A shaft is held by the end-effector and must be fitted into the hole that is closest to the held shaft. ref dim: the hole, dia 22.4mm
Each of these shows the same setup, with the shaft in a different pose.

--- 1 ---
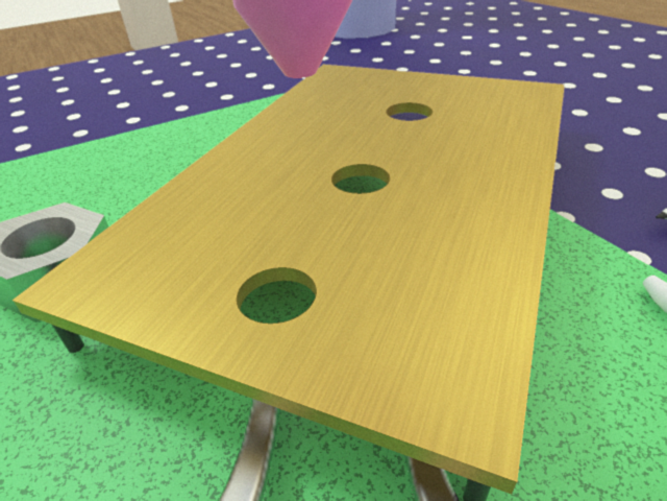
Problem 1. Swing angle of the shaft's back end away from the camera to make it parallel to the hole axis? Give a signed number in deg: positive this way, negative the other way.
2

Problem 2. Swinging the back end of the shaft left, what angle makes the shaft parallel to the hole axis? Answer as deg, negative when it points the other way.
0

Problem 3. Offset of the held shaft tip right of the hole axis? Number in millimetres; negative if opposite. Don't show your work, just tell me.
12.3
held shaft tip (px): [300, 72]
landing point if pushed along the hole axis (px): [320, 289]
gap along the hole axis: 59.4 mm

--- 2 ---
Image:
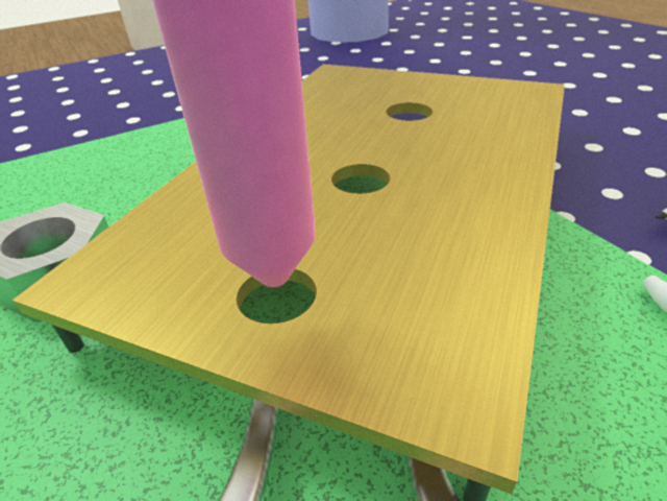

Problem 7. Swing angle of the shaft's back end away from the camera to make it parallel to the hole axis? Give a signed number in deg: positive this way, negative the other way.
2

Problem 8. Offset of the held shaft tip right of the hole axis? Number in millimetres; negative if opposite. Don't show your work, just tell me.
0.3
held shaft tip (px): [274, 277]
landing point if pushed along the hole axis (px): [281, 318]
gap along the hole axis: 14.4 mm

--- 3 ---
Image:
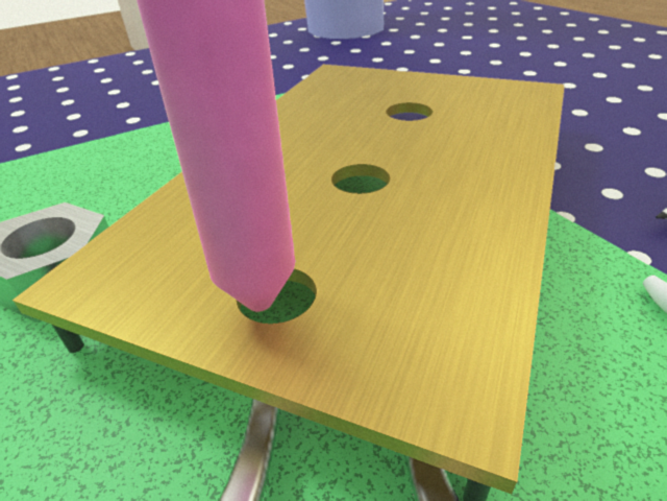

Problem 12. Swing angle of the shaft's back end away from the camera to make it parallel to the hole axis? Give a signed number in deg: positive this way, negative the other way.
-2

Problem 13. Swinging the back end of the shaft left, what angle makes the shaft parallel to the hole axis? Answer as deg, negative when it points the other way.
1

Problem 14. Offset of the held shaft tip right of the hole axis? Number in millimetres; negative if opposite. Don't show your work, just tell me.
-4.9
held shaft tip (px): [259, 302]
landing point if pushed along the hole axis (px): [260, 305]
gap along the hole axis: 1.0 mm

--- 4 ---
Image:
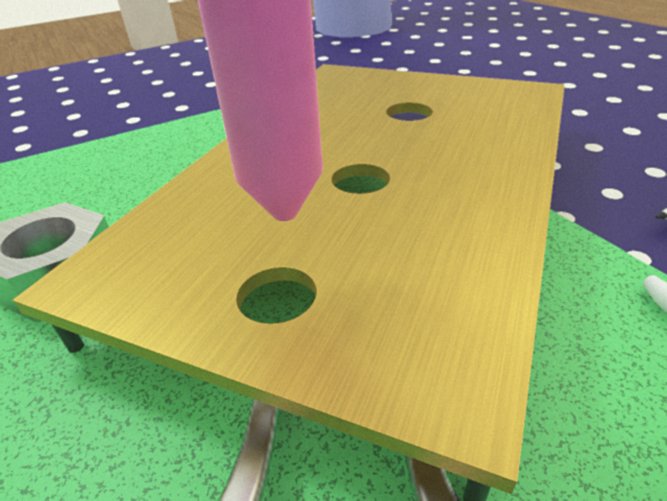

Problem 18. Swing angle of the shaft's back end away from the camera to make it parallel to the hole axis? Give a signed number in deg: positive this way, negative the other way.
0

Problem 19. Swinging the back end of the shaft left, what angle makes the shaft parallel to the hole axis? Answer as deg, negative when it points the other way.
0

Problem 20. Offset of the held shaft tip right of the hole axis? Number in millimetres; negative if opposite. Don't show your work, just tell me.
5.6
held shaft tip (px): [285, 214]
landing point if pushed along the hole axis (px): [293, 273]
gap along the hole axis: 21.0 mm

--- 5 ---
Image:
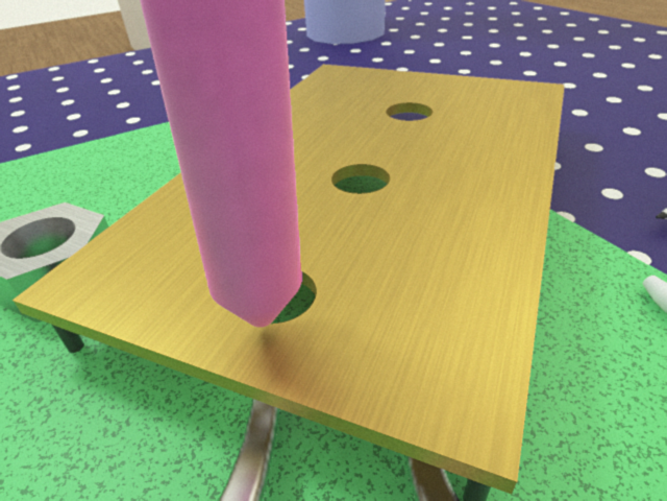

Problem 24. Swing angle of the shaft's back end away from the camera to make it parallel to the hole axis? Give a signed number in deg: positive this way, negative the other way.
1

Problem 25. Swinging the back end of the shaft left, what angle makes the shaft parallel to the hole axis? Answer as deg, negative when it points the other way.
3

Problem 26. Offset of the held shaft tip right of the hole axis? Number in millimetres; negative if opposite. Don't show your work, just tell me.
-5.1
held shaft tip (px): [261, 317]
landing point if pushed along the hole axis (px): [263, 328]
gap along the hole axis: 4.0 mm

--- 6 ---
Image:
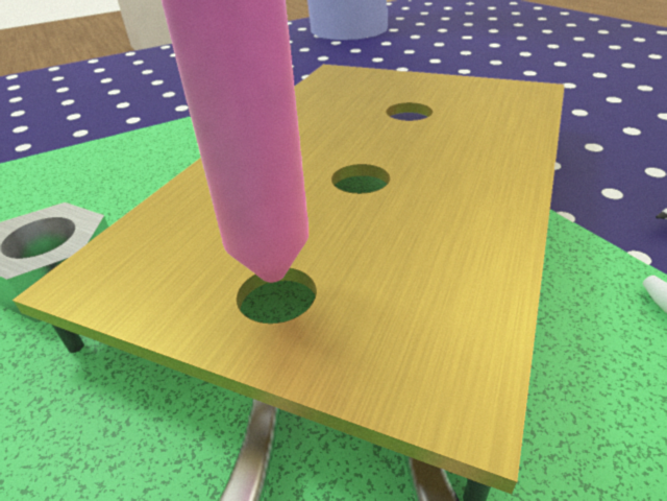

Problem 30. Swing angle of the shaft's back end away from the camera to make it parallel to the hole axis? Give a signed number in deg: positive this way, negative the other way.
0

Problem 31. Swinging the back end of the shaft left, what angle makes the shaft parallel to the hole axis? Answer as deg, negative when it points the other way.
0

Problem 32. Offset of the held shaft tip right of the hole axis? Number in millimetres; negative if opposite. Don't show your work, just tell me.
0.0
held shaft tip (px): [273, 273]
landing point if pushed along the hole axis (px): [276, 293]
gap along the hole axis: 7.3 mm

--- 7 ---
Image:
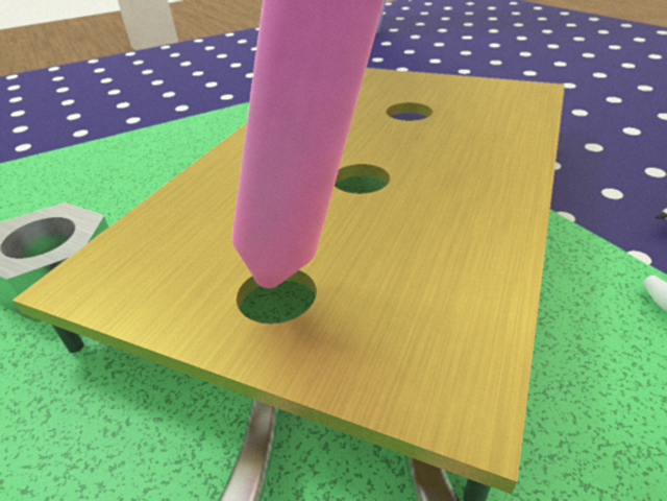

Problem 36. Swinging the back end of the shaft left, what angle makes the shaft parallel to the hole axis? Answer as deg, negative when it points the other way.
16

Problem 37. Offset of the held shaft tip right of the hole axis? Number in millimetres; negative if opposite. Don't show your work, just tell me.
-1.8
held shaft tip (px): [267, 279]
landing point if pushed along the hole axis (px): [270, 294]
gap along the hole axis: 5.6 mm

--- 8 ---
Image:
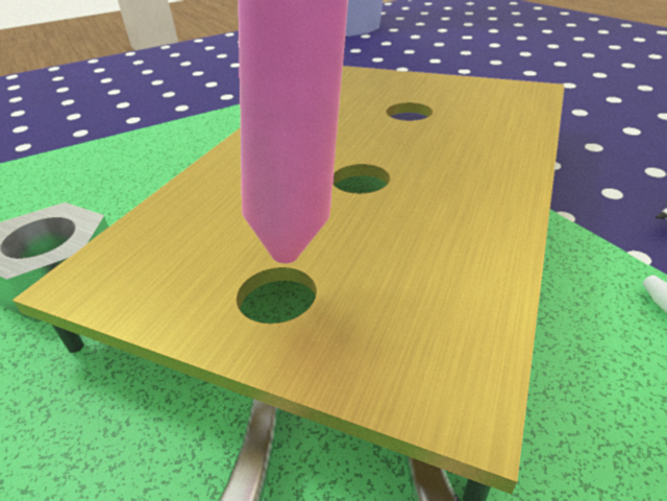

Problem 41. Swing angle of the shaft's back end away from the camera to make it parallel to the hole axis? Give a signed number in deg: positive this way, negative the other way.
-8

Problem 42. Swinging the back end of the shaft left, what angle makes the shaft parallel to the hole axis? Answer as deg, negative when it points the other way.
9

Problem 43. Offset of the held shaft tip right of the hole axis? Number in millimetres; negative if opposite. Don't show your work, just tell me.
3.7
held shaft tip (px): [284, 257]
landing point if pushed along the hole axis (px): [290, 293]
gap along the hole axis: 13.1 mm
